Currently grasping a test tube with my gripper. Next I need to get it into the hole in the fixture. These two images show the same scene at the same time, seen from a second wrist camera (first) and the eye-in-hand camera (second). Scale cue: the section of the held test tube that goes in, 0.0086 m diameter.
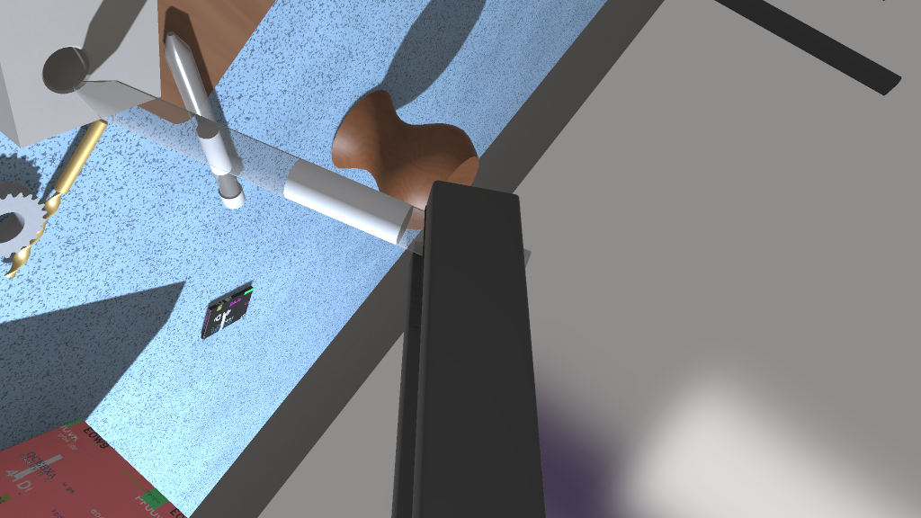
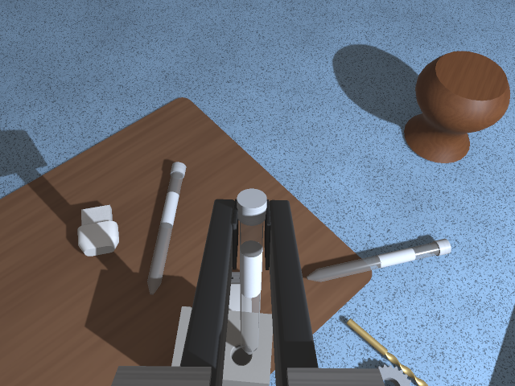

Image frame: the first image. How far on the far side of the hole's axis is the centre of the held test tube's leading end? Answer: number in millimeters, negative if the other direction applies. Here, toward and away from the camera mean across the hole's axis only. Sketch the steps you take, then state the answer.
The first image: leading end at (77, 86), hole at (68, 70)
The second image: leading end at (249, 352), hole at (241, 354)
Let g be the gap along the axis, d the offset away from the first image's camera, and s the offset downward in the first image
s ≈ 1.4 mm
In the first image it looks 3.0 mm out along the axis: 0.7 g + 0.71 d = 3.0
In the second image it looks 3.9 mm across the axis (right is positive): 0.86 d + 0.52 s = 3.9
Solving: g = 0.5 mm, d = 3.7 mm
=> 3.7

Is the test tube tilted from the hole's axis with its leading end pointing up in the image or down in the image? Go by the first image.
down

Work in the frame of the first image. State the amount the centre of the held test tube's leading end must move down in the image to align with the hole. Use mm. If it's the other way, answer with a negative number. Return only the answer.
-1.4

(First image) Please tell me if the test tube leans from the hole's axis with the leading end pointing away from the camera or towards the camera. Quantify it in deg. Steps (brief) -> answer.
If it were straight, the test tube would be seen about 46° from end-on
It's seen about 55° from end-on
Its back end leans 55 - 46 = 9° away from the camera, so its leading end points towards the camera
=> 9 degrees towards

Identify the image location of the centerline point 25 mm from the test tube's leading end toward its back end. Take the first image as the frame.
(187, 132)

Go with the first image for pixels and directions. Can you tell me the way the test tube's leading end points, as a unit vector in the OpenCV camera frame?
[-0.92, -0.39, 0.03]

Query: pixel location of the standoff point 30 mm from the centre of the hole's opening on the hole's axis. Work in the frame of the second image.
(241, 336)

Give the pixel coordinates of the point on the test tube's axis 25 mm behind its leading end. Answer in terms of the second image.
(250, 322)

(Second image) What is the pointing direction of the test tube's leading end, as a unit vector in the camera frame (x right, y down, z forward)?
[-0.02, 0.76, 0.65]

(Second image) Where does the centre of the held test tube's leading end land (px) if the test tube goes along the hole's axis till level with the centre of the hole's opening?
(249, 353)

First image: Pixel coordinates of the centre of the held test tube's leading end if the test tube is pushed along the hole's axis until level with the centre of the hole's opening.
(75, 84)

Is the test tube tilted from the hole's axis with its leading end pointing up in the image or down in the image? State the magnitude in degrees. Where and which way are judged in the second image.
16 degrees down
